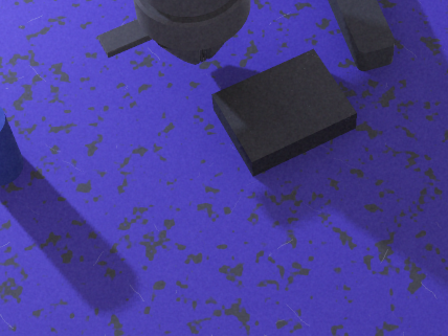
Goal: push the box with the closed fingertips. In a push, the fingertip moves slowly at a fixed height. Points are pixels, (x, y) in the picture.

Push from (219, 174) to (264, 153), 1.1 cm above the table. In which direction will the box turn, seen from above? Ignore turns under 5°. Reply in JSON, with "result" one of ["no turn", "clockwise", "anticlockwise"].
{"result": "anticlockwise"}
